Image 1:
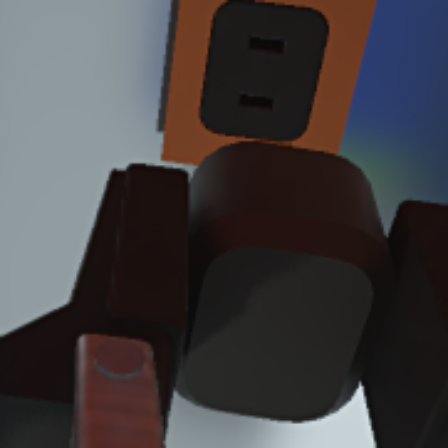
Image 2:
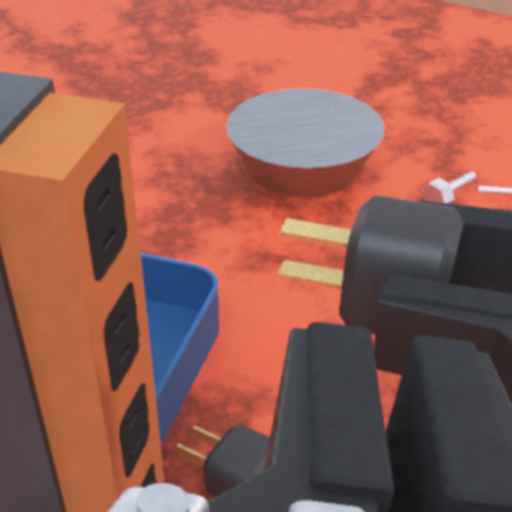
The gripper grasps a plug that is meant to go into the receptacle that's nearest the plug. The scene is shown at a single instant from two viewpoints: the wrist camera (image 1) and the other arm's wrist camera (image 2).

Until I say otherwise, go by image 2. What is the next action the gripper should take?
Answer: It's lined up and straight, so slide it straight in.
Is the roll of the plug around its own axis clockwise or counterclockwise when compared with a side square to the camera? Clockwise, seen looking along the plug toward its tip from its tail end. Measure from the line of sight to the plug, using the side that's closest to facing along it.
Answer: counterclockwise
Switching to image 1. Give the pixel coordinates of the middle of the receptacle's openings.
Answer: x=261, y=74
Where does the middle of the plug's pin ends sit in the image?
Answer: x=264, y=179
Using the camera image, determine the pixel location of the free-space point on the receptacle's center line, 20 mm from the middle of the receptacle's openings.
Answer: x=263, y=110
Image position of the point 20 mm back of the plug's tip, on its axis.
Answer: x=268, y=241
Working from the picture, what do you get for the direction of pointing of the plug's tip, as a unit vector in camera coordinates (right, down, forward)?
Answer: [0.11, -0.55, 0.83]
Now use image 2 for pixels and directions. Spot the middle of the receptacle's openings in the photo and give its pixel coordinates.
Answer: x=106, y=218
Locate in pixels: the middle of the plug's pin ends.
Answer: x=281, y=248
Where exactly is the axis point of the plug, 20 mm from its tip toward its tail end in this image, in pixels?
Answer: x=357, y=262
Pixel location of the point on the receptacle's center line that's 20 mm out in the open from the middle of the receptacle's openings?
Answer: x=176, y=230
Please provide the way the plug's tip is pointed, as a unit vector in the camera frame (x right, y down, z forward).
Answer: [-0.95, -0.22, 0.21]
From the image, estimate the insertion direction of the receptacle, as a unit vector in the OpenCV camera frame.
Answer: [-0.95, -0.21, 0.21]
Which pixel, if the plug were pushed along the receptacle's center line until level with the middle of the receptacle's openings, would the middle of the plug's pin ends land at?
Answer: x=106, y=217
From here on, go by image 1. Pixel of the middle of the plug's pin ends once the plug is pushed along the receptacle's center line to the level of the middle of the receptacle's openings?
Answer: x=261, y=75
